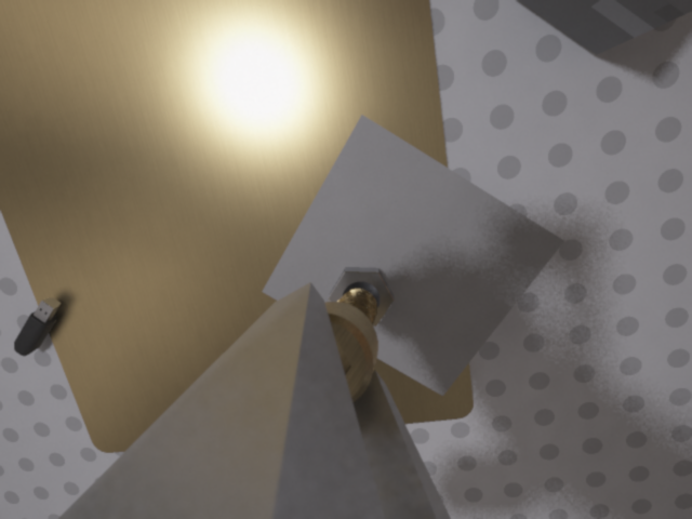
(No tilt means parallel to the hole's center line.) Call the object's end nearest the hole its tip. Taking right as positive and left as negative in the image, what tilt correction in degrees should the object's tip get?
-6.3°
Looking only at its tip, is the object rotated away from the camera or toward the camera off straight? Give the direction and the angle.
Away from the camera, 8.9°
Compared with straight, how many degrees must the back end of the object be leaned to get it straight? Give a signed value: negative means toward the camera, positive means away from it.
+8.9°
